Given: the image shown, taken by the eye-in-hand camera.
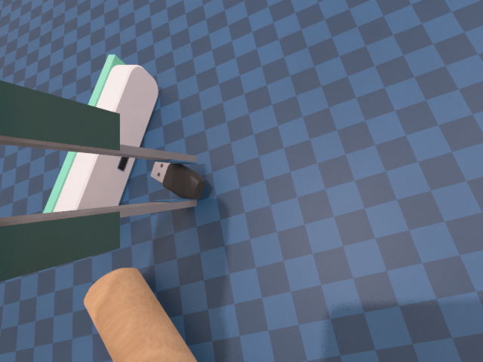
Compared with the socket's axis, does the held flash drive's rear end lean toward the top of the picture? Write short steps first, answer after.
Tip at (156, 166)
30 mm back along its center line: (195, 188)
If it were straight, that would be at (201, 174)
The difference has a component of 14.4 px toward the bottom of the picture
At about 1.93 px/mm, that's 14.4 / 1.93 = 7.5 mm
Its rear end leans asin(7.5 / 30) = 14° that way, so its tip points toward the top of the picture
Answer: no
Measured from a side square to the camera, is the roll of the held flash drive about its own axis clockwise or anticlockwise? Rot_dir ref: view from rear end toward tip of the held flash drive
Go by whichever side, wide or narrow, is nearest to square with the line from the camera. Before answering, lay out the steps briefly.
Across its tip, its midline runs from (152, 176) to (159, 156)
Square to the camera, that would run from (150, 175) to (161, 157)
So it's rolled about 17° anticlockwise
Answer: anticlockwise
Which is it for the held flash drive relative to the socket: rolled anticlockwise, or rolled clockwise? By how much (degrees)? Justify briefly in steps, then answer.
Across its tip, its midline runs from (152, 176) to (159, 156)
Matched to the socket, that would run from (150, 175) to (161, 157)
So it's rolled about 18° anticlockwise
Answer: 18° anticlockwise
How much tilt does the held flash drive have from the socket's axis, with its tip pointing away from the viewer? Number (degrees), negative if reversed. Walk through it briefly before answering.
Tip at (156, 166)
30 mm back along its center line: (195, 188)
If it were straight, that would be at (201, 174)
The difference has a component of 2.5 px toward the viewer
At about 1.01 px/mm, that's 2.5 / 1.01 = 2.5 mm
Its rear end leans asin(2.5 / 30) = 5° that way, so its tip points away from the viewer
Answer: 5
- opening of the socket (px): (124, 159)
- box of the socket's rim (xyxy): [117, 148, 130, 171]
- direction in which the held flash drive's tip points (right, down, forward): [-0.80, -0.39, 0.46]
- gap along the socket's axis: 23.7 mm
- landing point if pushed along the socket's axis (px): (124, 161)
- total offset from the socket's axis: 0.8 mm
